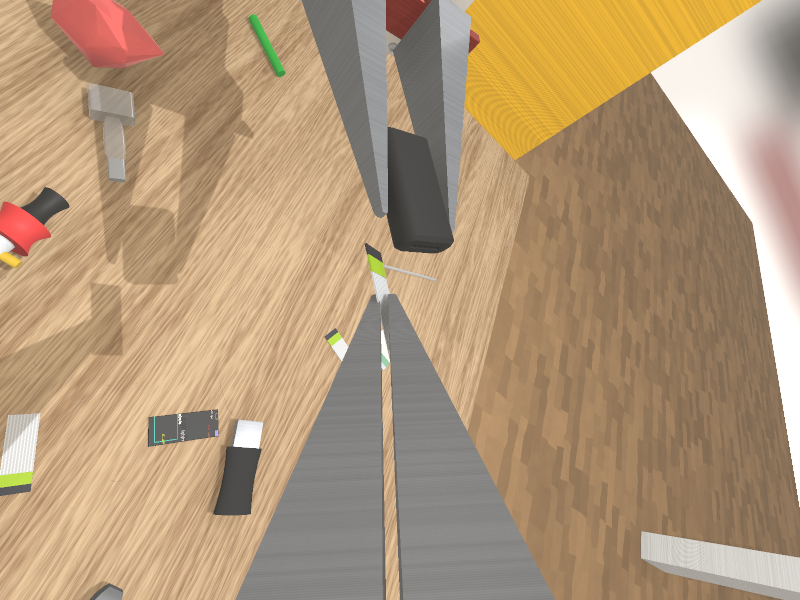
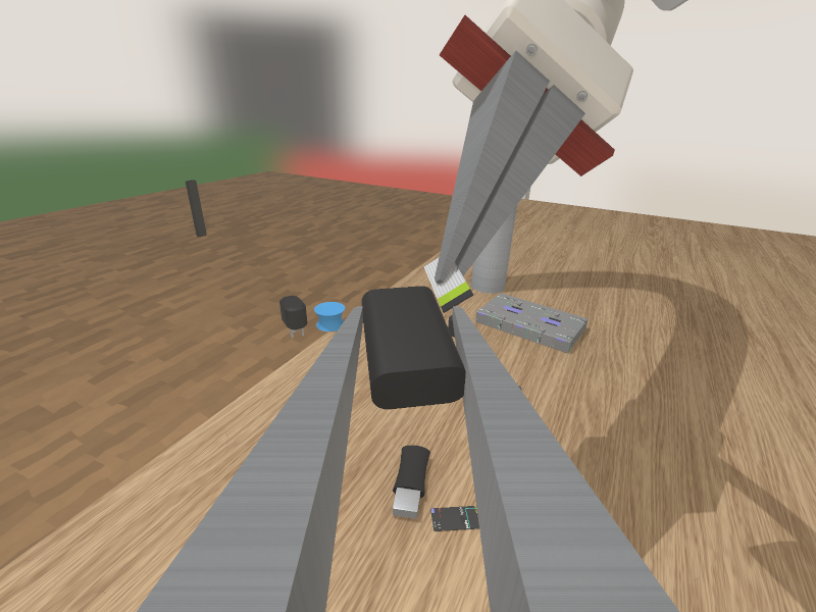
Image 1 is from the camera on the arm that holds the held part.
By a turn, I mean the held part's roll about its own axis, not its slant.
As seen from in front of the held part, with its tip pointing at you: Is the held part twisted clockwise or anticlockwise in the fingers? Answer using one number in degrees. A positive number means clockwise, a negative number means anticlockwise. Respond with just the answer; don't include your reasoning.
+22
